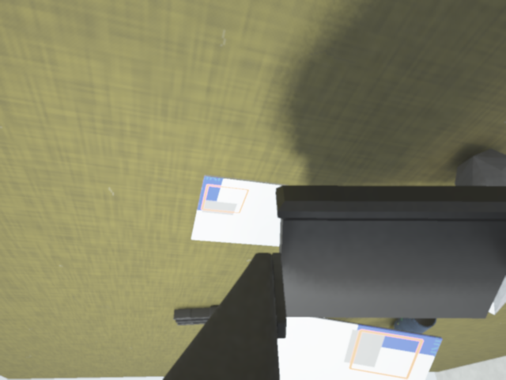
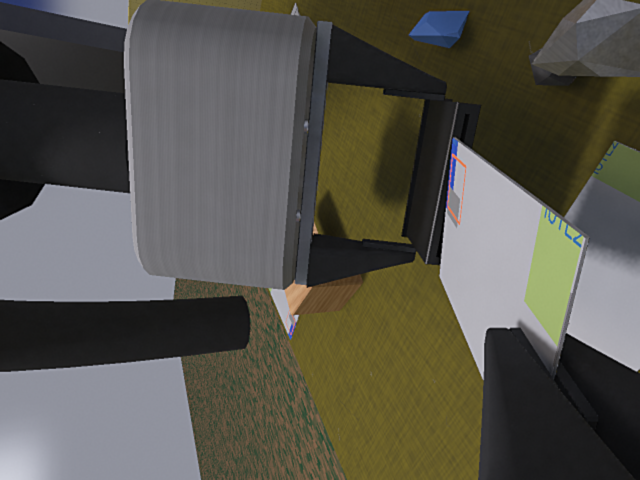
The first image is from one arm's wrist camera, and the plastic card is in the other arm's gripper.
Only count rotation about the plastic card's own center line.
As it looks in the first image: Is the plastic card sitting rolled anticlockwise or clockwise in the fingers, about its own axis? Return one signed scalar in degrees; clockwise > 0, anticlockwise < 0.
0

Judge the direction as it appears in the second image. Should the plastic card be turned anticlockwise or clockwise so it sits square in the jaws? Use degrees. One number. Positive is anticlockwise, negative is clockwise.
0
